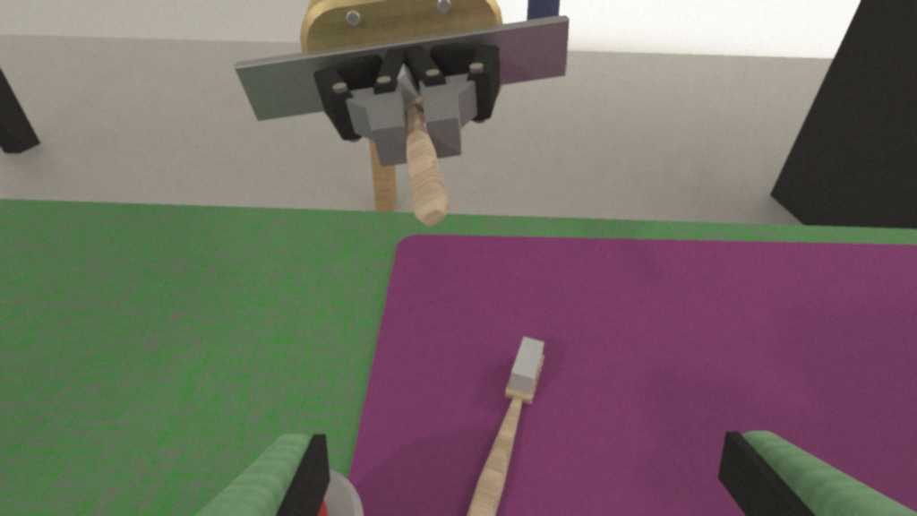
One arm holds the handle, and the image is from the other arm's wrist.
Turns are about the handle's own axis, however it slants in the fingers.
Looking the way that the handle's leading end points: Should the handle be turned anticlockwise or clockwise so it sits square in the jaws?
anticlockwise

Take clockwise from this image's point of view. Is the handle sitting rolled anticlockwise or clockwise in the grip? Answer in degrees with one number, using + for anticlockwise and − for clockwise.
+22

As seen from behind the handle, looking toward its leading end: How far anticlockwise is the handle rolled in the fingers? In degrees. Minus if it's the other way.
-22

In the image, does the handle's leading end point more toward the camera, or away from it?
toward

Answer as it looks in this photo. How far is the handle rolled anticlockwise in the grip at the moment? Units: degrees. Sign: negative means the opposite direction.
+22
